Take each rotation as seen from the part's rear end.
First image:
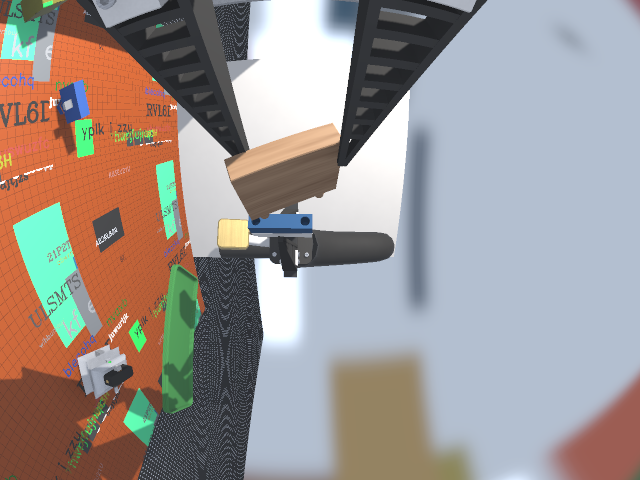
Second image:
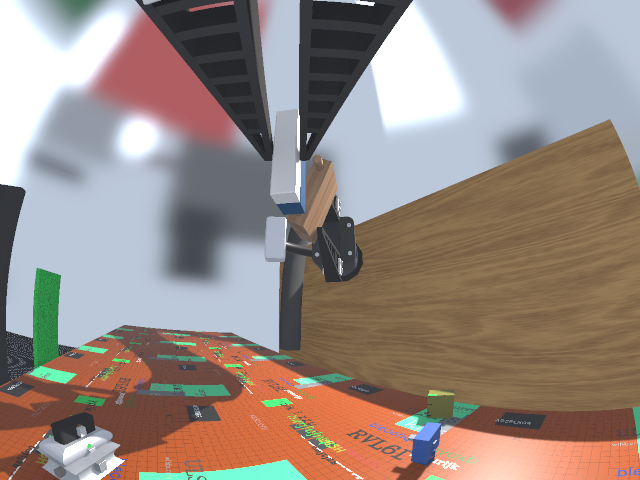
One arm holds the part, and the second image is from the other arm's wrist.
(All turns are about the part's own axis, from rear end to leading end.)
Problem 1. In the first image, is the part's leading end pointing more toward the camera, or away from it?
Away
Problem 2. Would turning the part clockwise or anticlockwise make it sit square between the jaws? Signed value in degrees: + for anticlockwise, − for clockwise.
-22.8
